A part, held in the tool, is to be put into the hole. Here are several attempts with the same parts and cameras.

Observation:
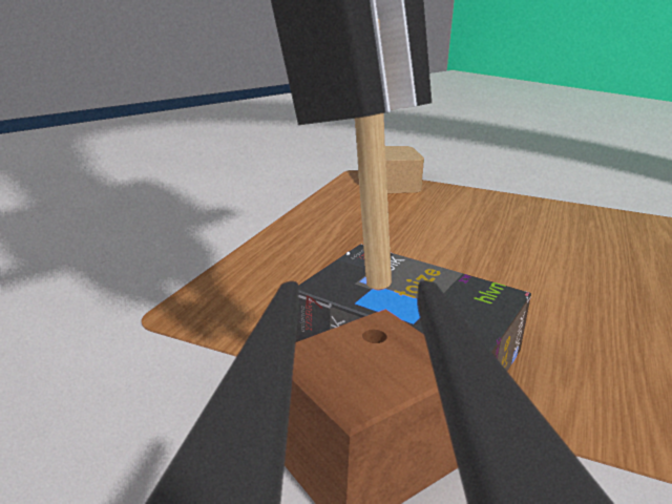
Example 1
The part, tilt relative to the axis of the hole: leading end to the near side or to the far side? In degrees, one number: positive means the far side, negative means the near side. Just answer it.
5.7

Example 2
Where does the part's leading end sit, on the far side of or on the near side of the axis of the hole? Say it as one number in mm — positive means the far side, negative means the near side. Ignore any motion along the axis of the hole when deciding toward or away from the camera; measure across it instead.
-5

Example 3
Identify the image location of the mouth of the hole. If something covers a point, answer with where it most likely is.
(374, 336)

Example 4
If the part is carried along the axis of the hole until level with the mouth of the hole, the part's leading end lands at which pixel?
(375, 346)

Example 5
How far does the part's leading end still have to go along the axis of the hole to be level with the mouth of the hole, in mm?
21 mm

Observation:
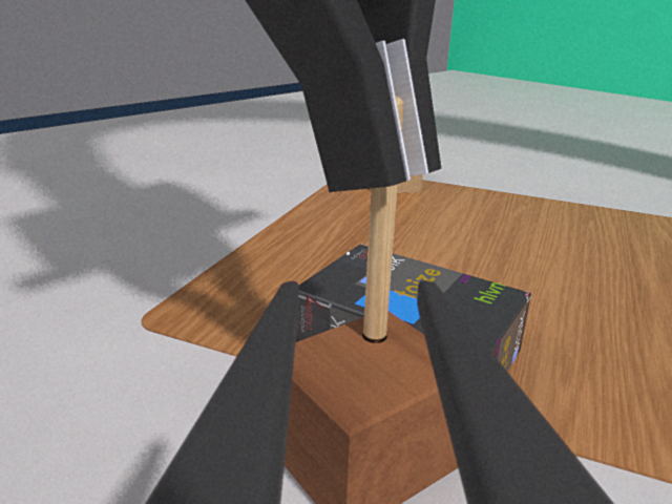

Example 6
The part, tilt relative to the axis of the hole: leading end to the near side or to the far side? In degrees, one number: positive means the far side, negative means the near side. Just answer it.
0.0

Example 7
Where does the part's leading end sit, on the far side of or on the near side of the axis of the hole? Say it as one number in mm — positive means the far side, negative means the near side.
0

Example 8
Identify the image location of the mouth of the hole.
(374, 336)

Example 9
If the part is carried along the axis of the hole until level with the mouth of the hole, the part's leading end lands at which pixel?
(374, 336)

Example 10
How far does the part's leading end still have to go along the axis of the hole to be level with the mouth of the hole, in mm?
0 mm

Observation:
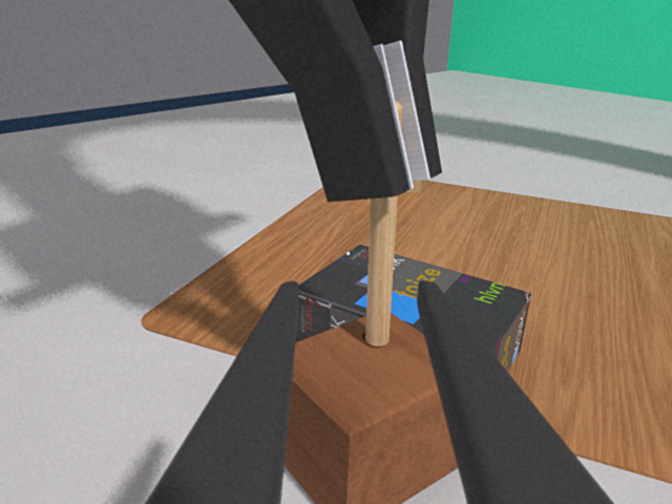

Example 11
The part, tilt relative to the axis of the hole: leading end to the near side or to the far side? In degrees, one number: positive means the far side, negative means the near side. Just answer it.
2.5

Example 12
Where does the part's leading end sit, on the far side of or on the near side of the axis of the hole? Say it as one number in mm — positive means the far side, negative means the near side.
-4

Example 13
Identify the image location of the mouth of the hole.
(374, 336)

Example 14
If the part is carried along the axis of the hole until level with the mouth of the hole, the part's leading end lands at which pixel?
(377, 343)

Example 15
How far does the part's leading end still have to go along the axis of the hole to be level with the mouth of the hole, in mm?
0 mm

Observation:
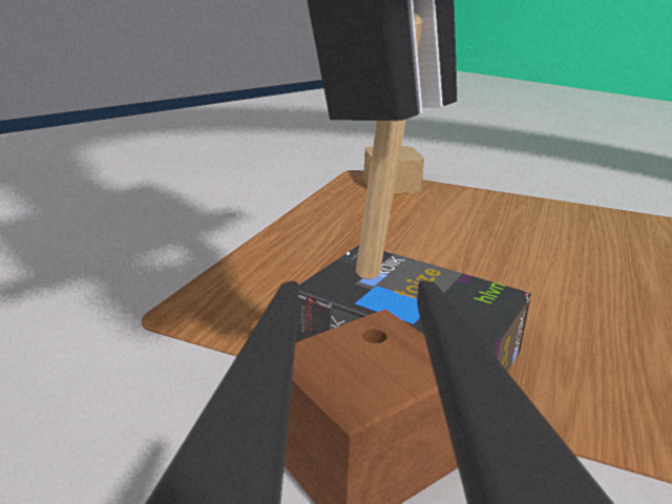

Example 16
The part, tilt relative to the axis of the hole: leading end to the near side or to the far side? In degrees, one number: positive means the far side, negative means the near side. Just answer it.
9.1

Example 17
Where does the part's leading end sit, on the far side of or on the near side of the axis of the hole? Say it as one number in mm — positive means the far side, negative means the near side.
-1

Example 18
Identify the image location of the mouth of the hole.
(374, 336)

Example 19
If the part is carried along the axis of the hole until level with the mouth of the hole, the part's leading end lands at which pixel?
(363, 337)

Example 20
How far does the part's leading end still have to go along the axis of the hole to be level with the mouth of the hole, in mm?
22 mm

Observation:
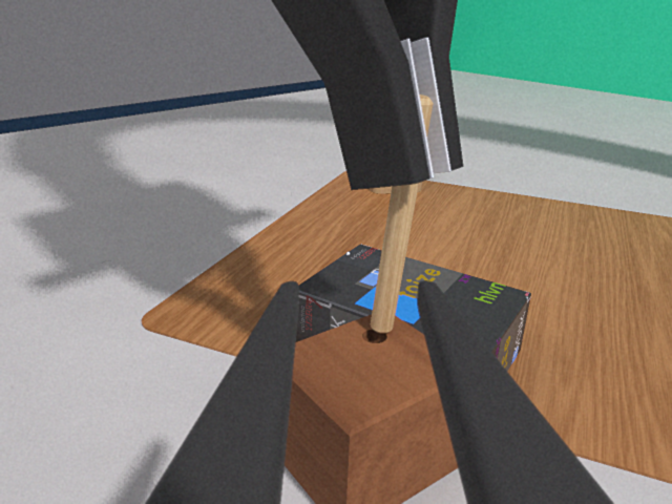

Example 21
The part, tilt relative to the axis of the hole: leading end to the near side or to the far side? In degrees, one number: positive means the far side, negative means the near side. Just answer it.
2.0

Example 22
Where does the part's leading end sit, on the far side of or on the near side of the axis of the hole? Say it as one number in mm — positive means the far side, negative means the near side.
3

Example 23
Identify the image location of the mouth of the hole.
(374, 336)

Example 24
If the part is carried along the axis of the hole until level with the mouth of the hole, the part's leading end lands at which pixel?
(380, 331)

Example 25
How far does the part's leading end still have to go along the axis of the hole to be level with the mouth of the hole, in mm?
1 mm

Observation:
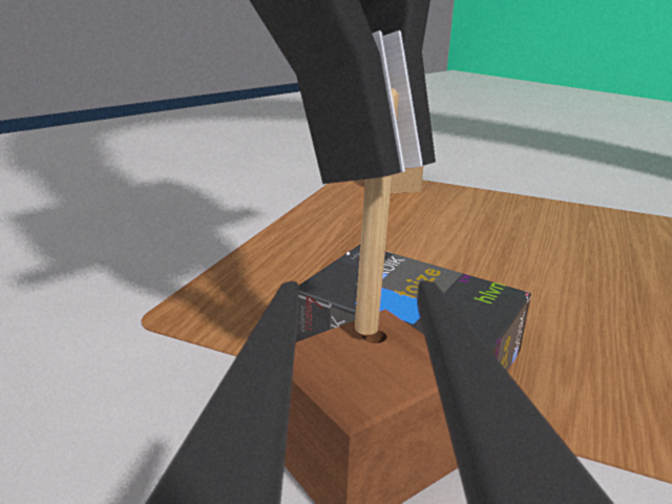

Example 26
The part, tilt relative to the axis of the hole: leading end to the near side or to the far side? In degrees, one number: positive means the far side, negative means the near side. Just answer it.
-1.3

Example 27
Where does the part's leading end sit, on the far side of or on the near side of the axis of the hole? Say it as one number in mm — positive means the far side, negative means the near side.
-1

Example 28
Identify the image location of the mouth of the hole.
(374, 336)

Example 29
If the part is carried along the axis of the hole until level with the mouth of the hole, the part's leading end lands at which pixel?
(365, 337)

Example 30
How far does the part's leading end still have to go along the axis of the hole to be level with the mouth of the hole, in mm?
2 mm

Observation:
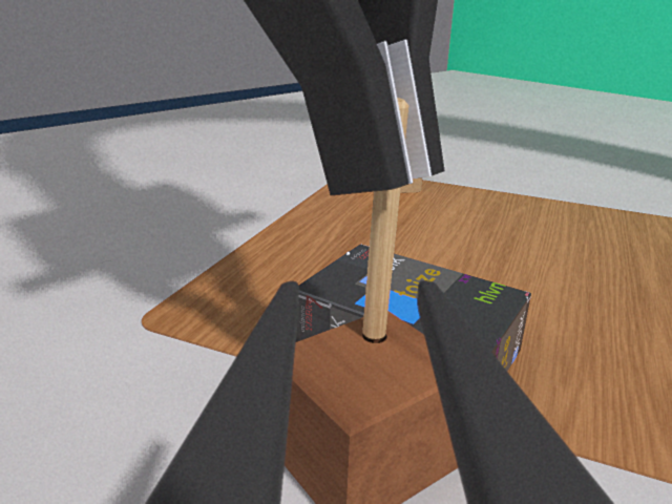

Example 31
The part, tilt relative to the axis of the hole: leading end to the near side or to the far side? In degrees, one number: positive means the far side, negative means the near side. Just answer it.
2.9

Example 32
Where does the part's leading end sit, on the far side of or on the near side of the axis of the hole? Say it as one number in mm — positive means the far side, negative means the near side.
0

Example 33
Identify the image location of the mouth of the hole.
(374, 336)

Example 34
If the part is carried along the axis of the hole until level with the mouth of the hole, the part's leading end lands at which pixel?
(373, 335)

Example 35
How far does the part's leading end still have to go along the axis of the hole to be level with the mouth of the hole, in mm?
0 mm

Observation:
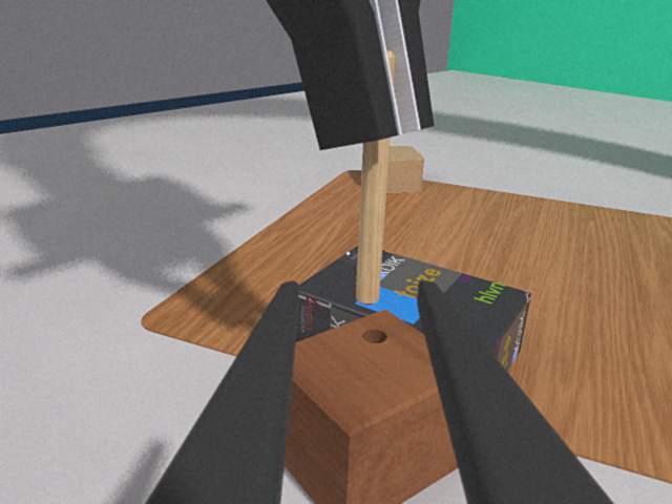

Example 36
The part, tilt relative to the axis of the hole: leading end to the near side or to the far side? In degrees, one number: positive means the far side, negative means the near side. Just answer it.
0.0

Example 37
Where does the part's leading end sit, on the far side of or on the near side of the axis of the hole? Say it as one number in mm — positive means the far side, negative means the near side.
2

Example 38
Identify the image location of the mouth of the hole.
(374, 336)

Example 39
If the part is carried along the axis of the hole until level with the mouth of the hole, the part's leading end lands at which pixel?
(365, 332)

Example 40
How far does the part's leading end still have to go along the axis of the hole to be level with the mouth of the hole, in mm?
11 mm
